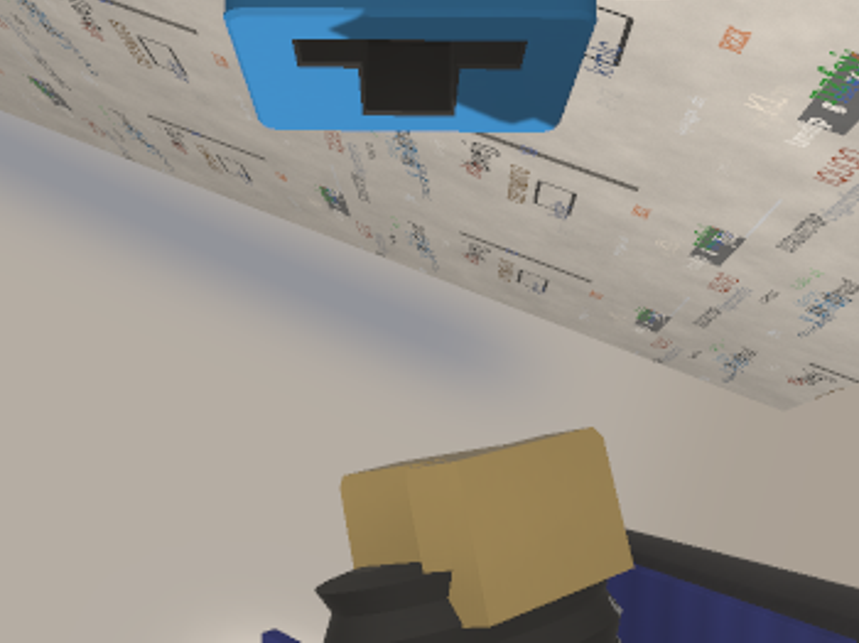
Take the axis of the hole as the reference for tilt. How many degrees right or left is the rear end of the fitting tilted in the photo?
12° right.
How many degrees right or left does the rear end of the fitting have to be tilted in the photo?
12° left.
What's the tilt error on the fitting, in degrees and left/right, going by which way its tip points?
12° left
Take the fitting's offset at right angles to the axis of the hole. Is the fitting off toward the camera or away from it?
away
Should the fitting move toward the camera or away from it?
toward
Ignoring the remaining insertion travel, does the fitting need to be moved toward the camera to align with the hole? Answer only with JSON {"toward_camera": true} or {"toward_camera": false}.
{"toward_camera": true}
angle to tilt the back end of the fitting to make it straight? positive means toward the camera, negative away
+6°
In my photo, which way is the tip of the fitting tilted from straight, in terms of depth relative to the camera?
Toward the camera
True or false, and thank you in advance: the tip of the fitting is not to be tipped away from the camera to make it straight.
False
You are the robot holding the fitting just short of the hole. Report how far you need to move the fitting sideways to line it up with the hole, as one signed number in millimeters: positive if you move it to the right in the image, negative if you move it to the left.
-2.6 mm
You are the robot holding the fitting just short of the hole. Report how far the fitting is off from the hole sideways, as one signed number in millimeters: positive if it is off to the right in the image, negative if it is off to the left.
+2.6 mm
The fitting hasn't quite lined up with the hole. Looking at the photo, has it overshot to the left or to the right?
It has overshot to the right.
